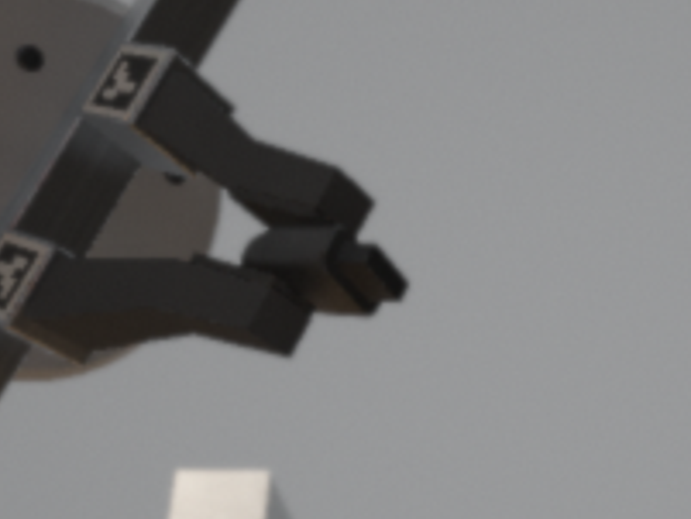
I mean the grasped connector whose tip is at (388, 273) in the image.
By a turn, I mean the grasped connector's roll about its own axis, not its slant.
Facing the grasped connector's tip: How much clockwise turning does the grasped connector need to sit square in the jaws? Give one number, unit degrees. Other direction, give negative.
-8
